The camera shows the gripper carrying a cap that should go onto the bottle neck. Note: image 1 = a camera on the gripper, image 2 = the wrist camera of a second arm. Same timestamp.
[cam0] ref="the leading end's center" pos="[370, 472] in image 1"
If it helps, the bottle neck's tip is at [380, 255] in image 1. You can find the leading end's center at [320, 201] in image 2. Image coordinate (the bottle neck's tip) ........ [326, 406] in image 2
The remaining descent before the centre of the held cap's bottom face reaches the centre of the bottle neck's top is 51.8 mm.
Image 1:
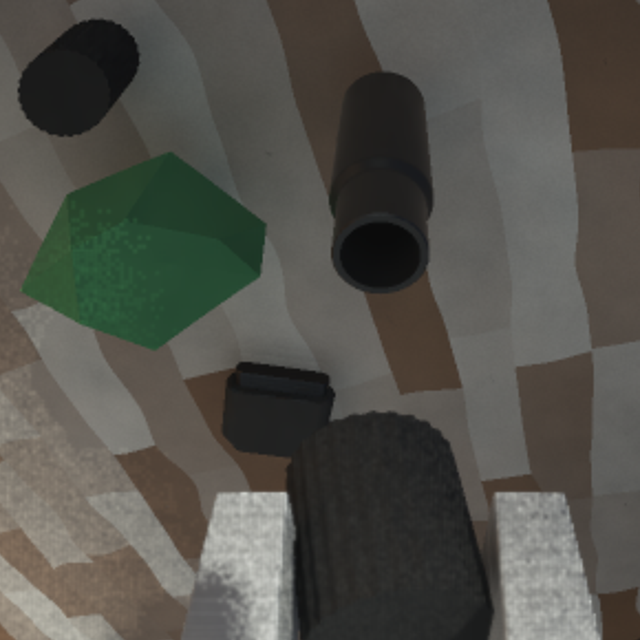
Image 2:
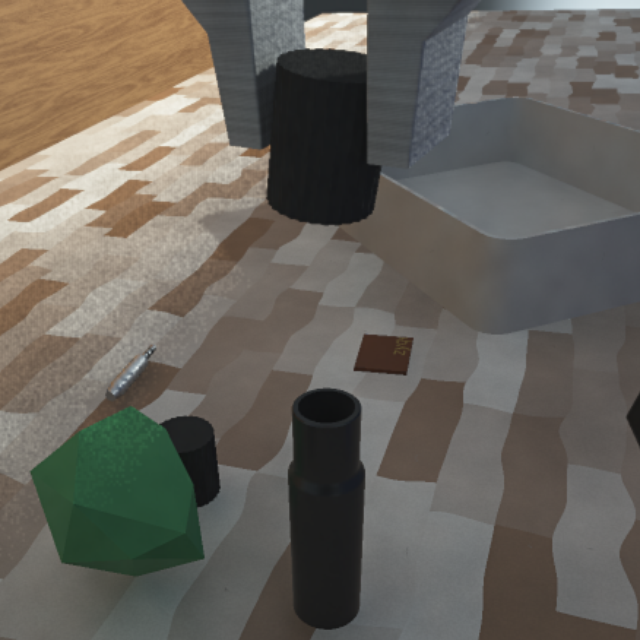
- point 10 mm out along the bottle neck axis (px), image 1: [379, 286]
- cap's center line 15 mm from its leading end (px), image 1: [386, 564]
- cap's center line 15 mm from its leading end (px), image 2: [329, 126]
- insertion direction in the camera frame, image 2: [0.06, 0.80, 0.60]
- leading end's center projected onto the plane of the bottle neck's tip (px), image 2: [321, 407]
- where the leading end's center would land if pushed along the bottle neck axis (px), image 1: [375, 261]
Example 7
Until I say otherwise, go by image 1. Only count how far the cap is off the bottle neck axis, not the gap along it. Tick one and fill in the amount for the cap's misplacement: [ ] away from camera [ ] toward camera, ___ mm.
Away from camera, 1 mm
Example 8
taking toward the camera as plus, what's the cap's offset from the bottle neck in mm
-1 mm
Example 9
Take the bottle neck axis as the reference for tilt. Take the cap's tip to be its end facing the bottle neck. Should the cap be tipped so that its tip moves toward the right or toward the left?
Its tip should move toward the right.
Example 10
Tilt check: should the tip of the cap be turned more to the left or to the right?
right
